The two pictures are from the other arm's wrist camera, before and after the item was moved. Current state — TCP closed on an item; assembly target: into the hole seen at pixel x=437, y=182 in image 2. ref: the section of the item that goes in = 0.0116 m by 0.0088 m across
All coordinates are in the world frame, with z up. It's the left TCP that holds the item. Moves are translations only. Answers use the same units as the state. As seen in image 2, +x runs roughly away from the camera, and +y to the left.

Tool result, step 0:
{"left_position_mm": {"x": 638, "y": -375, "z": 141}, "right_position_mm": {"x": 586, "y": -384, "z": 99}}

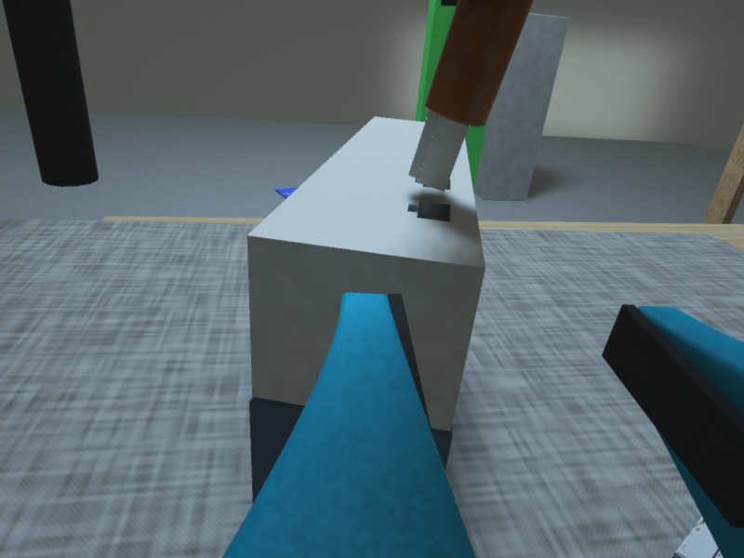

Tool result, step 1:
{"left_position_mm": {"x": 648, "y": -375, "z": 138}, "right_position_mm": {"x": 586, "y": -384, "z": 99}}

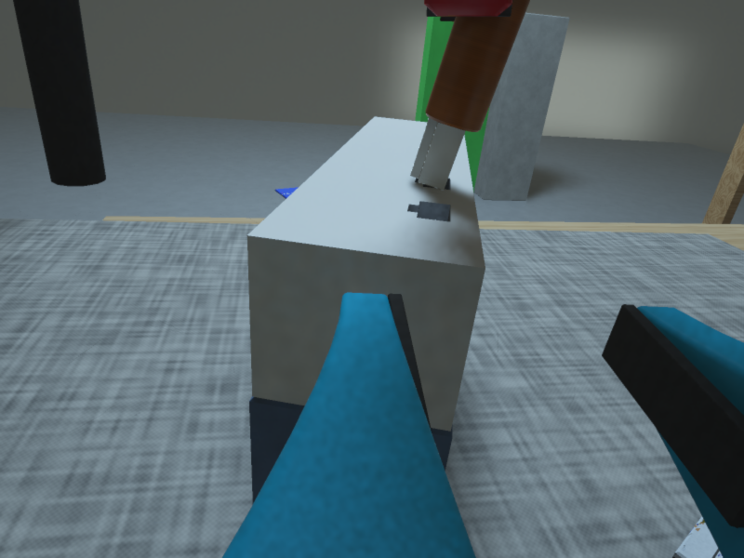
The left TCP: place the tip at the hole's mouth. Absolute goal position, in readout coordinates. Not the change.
{"x": 650, "y": -377, "z": 137}

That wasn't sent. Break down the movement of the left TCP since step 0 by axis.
{"x": 10, "y": 0, "z": -3}

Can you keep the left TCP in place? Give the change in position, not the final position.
{"x": 0, "y": 0, "z": 0}
